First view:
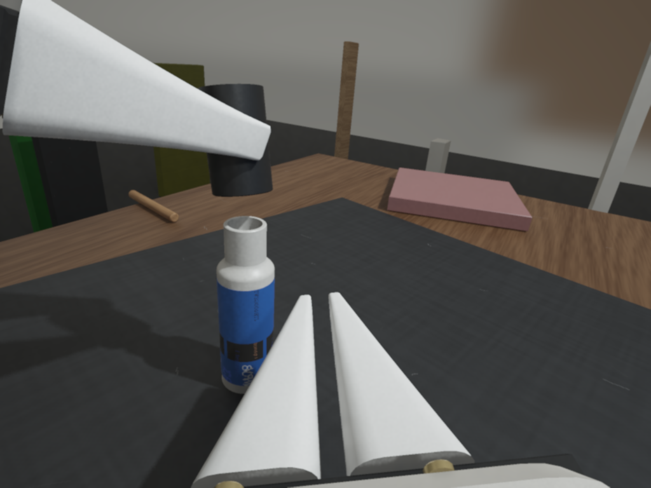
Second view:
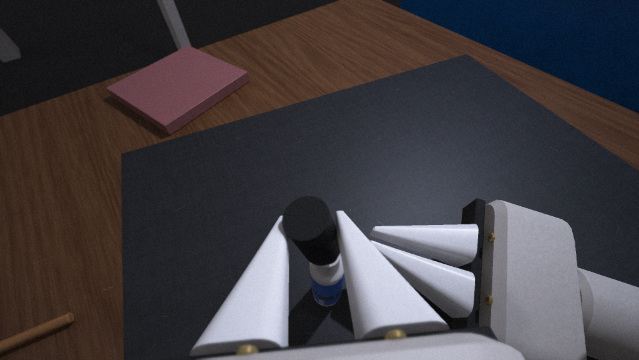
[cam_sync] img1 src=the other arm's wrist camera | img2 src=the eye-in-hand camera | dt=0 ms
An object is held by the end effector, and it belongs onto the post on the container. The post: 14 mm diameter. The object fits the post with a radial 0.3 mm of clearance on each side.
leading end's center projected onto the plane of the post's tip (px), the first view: (243, 220)
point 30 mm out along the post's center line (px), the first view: (243, 130)
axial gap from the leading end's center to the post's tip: 10 mm
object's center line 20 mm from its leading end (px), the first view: (235, 128)
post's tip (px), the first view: (245, 223)
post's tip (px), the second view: (327, 253)
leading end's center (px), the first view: (243, 192)
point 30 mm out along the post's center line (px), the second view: (327, 226)
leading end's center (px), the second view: (322, 245)
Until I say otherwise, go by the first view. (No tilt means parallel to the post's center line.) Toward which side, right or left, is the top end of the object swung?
left
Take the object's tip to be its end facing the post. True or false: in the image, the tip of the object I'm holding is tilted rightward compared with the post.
True
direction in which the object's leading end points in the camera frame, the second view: [0.22, 0.54, 0.81]
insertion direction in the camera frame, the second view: [0.02, 0.61, 0.80]
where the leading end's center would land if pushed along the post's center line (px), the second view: (322, 254)
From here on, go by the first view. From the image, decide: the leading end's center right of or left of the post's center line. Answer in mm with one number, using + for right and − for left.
-1
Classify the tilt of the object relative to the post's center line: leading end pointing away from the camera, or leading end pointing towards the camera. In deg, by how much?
10.7 degrees towards
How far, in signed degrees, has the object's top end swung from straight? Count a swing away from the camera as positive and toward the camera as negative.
+10.7°
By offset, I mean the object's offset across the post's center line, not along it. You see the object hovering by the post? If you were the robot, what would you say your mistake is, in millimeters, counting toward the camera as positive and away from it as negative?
-2 mm
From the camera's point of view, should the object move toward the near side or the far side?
Toward the near side.
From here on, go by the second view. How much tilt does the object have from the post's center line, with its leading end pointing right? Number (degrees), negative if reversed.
11.6
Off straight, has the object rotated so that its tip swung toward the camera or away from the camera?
Away from the camera
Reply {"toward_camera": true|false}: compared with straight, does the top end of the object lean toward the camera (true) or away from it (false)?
{"toward_camera": true}
